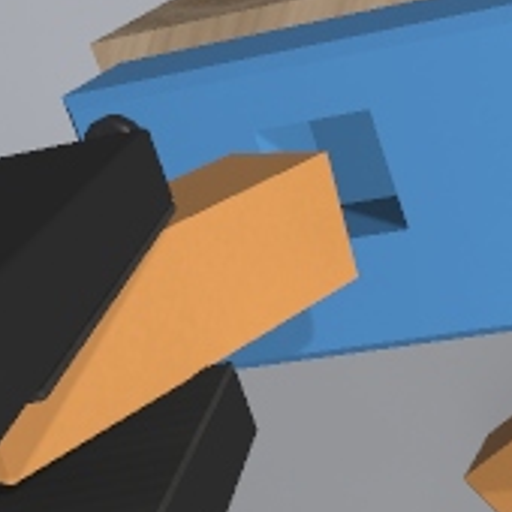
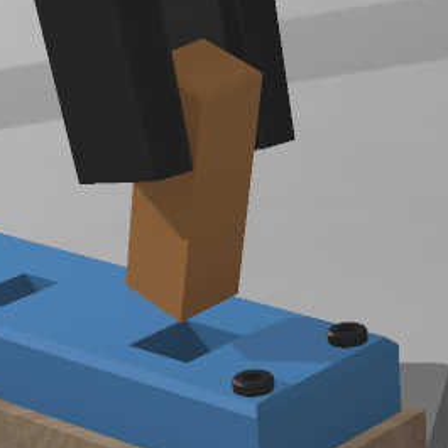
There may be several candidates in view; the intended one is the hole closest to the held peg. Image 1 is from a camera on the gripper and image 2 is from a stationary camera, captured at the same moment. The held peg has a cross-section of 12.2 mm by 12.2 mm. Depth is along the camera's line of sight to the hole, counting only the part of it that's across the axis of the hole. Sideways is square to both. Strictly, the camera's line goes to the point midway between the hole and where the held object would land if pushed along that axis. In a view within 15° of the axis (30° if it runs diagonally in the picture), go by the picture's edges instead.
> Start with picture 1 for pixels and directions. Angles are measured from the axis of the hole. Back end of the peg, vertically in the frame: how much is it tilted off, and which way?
12°, up
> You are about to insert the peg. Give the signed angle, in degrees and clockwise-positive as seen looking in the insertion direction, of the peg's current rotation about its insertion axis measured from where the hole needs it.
+3°
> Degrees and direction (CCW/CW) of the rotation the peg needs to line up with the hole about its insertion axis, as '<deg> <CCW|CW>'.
3 CCW
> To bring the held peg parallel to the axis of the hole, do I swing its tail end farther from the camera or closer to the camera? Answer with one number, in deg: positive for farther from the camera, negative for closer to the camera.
-12
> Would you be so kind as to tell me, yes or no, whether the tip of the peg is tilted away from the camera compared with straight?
No
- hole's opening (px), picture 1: (331,180)
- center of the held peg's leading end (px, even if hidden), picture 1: (297,212)
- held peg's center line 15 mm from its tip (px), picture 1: (179,273)
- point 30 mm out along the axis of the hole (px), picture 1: (184,320)
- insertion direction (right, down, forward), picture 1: [0.21, -0.38, 0.90]
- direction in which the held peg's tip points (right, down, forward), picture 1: [0.49, -0.33, 0.80]
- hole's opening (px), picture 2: (185,340)
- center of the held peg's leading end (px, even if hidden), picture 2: (181,292)
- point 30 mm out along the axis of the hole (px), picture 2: (169,155)
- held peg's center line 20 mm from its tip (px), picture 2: (191,183)
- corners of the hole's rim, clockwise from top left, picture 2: (128,345), (184,319), (243,335), (187,363)
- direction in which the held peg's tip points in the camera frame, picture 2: [-0.11, 0.78, 0.62]
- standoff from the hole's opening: 8.0 mm
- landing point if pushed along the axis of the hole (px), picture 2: (185,340)
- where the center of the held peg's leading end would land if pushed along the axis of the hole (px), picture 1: (331,180)
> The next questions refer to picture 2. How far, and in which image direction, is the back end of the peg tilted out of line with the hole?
8° to the right
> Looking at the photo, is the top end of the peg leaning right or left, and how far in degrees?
Right, 8°
